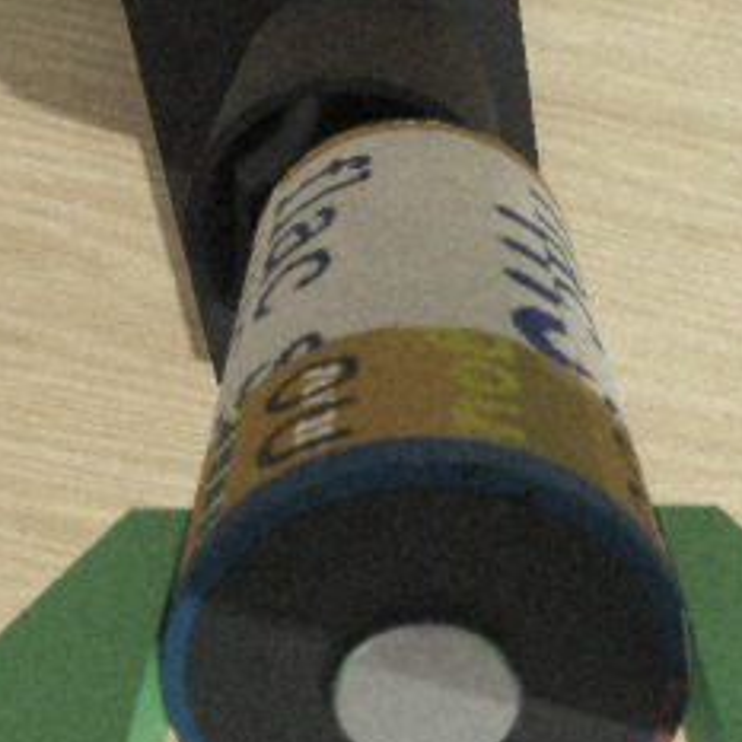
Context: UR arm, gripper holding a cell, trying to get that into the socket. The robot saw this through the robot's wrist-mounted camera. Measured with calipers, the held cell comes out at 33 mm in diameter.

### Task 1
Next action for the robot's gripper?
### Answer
Move the cell 7 mm left and 1 mm farther from the camera. Then slide it straight in.

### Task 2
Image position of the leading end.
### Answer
(412, 267)

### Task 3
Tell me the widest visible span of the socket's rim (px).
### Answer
299

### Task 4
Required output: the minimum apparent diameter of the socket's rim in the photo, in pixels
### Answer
273

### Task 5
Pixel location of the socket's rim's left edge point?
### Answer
(199, 228)

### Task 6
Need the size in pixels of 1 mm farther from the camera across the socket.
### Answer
8.2

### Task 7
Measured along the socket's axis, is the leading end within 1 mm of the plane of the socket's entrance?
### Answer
no

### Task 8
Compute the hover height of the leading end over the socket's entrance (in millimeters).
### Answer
10

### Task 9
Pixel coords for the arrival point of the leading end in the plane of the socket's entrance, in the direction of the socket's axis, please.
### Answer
(411, 227)
